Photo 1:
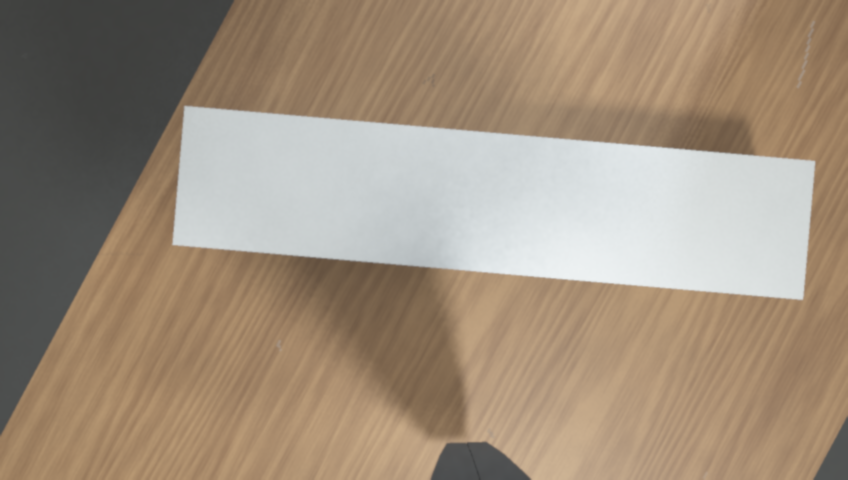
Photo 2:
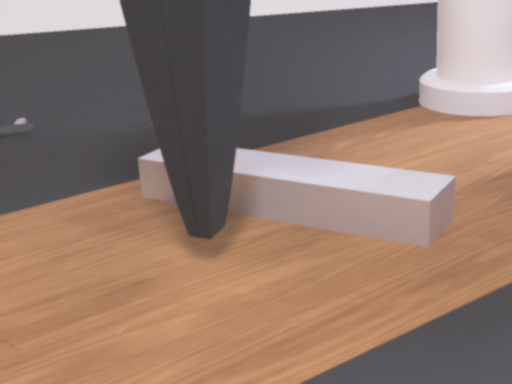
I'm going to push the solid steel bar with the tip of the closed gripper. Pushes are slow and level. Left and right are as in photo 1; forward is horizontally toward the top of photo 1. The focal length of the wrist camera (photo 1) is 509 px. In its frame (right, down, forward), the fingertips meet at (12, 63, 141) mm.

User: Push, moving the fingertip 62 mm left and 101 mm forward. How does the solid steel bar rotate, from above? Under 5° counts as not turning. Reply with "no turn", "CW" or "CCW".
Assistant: CW
